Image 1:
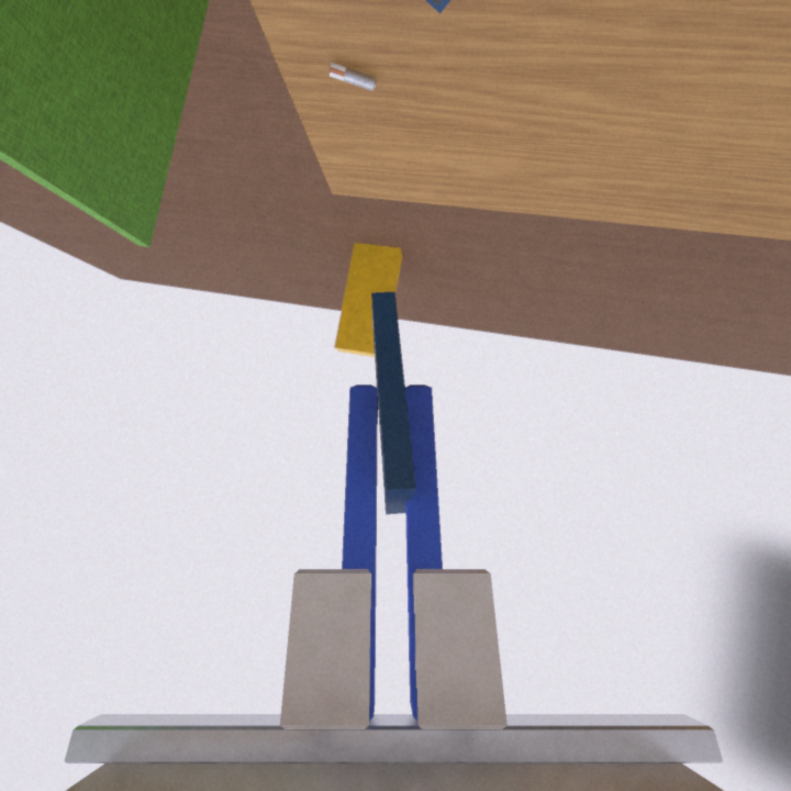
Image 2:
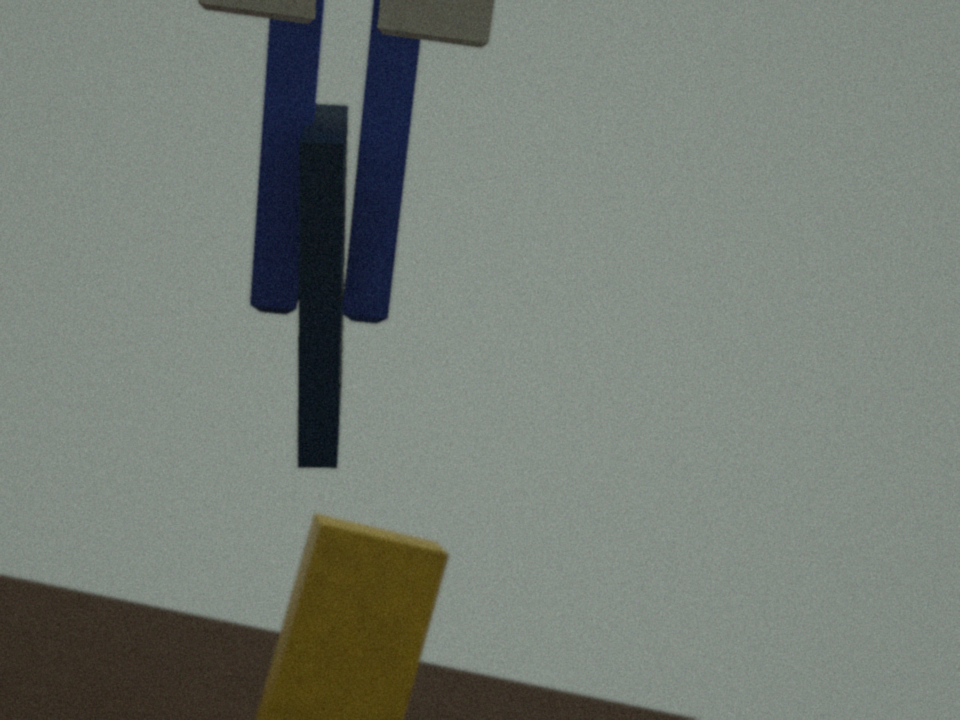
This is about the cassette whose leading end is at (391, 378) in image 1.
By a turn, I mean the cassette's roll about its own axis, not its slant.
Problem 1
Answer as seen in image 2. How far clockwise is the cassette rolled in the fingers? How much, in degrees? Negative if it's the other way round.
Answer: -4.2

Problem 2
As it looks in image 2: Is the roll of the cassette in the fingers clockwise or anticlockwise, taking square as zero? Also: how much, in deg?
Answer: 4.2° anticlockwise

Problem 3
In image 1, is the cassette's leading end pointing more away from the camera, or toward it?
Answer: Toward

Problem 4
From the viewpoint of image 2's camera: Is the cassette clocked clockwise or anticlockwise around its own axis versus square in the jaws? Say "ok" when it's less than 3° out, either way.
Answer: Anticlockwise
